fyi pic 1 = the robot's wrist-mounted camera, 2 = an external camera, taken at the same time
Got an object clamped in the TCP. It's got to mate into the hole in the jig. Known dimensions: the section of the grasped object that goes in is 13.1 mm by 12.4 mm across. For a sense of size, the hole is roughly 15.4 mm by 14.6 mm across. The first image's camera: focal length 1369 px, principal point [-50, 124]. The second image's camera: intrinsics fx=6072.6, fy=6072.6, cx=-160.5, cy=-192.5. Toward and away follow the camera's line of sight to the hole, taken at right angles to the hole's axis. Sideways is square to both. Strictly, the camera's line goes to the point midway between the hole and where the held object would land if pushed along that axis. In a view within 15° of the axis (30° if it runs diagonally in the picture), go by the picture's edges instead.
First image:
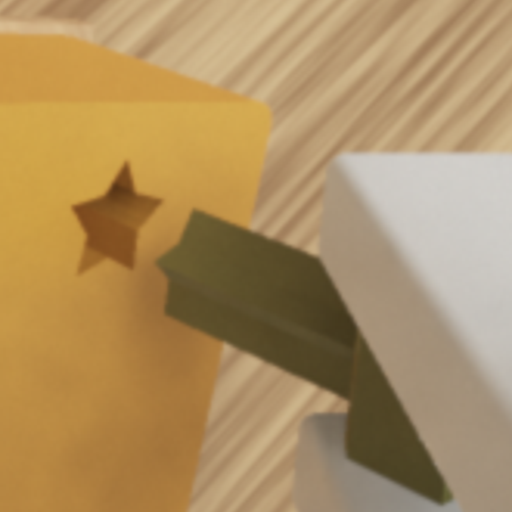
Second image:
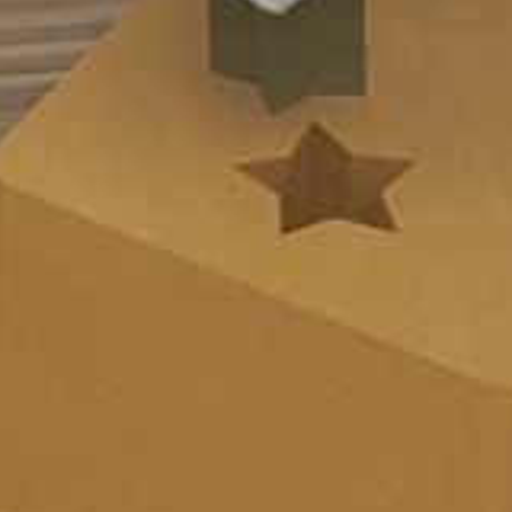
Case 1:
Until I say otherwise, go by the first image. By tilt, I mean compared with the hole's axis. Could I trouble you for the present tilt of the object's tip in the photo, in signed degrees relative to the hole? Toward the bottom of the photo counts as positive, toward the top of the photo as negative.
+2.6°

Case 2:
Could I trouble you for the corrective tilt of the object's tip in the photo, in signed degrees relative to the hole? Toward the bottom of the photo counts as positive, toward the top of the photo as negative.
-2.6°

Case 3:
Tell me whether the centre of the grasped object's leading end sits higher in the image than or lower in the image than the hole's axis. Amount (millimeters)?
lower, 0.2 mm

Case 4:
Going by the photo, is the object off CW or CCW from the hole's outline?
It's off 11.7° CCW.

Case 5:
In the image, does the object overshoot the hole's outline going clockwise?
No.

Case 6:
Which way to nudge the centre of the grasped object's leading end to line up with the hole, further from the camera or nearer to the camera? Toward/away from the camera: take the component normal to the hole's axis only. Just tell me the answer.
nearer

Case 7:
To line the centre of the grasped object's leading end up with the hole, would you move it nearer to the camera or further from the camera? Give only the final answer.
nearer

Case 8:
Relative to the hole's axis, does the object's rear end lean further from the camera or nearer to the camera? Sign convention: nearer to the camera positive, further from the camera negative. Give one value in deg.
-5.6

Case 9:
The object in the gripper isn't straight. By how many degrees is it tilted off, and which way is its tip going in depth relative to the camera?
5.6°, tip toward the camera
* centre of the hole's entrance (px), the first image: [114, 222]
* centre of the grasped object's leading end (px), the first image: [189, 261]
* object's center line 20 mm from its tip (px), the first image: [336, 324]
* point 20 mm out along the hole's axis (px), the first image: [240, 284]
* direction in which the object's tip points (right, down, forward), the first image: [-0.67, -0.27, 0.70]
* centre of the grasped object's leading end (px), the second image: [295, 69]
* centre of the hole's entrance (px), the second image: [327, 183]
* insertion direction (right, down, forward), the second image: [-0.04, 0.81, 0.59]
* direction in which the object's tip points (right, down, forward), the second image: [0.06, 0.84, 0.54]
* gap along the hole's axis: 8.1 mm
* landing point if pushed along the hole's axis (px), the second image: [286, 147]
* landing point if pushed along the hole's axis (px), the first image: [141, 237]
